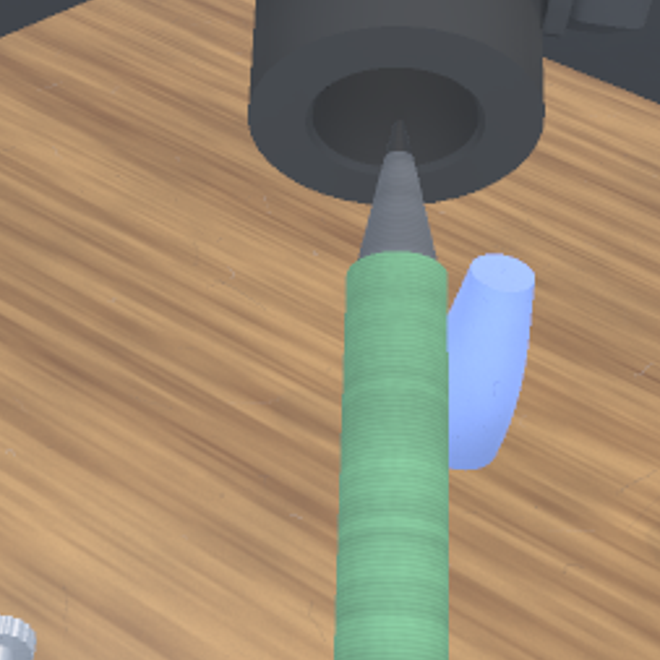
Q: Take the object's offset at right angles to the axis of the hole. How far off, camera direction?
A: 1 mm too close to the camera.
